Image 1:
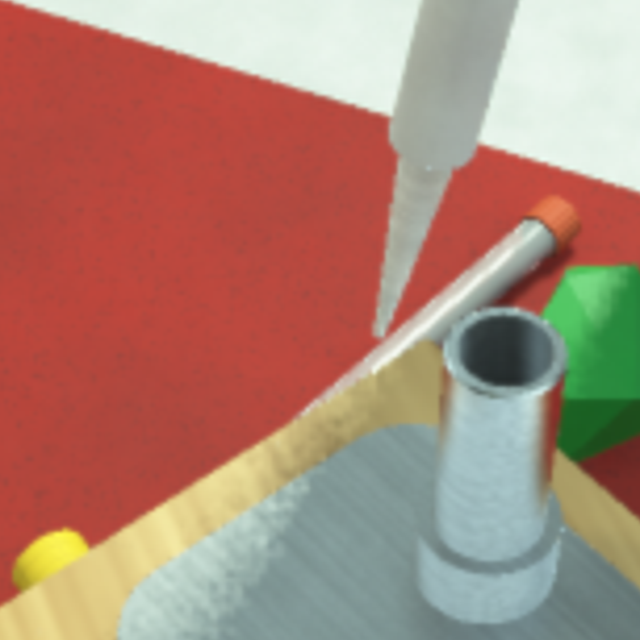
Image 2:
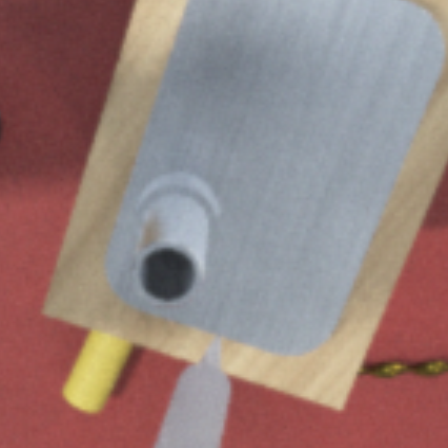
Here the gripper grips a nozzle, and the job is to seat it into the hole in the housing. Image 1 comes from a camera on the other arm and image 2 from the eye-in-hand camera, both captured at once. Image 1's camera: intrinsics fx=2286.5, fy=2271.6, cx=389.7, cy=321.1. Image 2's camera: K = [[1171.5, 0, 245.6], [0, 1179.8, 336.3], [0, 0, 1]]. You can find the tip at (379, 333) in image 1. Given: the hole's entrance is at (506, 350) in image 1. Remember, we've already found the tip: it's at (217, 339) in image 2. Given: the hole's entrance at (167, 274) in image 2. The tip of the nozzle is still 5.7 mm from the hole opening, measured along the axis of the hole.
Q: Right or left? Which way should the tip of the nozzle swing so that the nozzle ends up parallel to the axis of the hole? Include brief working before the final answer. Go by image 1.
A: Tip at (379, 333)
30 mm back along its center line: (432, 138)
If it were straight, that would be at (388, 130)
The difference has a component of 44.9 px right
At about 10.26 px/mm, that's 44.9 / 10.26 = 4.4 mm
Its back end leans asin(4.4 / 30) = 8° that way, so its tip points left
Answer: Right
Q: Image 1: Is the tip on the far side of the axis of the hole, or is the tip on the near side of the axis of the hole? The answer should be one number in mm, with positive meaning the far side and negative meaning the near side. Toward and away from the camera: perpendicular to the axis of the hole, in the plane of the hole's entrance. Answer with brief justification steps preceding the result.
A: Image 1: tip at (379, 333), hole at (506, 350)
Image 2: tip at (217, 339), hole at (167, 274)
Let g be the gap along the axis, d the offset away from image 1's camera, and s the offset to the right in image 1
s ≈ -13.8 mm
In image 1 it looks 0.4 mm out along the axis: 0.66 g + 0.75 d + 0.03 s = 0.4
In image 2 it looks 11.4 mm across the axis (right is positive): -0.81 d - 0.59 s = 11.4
Solving: g = 5.8 mm, d = -4.0 mm
Answer: -4.0
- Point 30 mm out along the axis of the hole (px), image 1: (526, 154)
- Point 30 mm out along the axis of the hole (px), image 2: (156, 337)
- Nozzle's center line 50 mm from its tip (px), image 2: (192, 430)
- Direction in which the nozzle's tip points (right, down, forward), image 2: [0.05, -0.26, 0.96]
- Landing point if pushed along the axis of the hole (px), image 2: (217, 327)
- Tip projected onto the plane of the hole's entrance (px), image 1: (377, 367)
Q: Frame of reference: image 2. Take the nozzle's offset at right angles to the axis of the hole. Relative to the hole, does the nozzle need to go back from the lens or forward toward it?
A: Forward toward the lens, 9.6 mm.
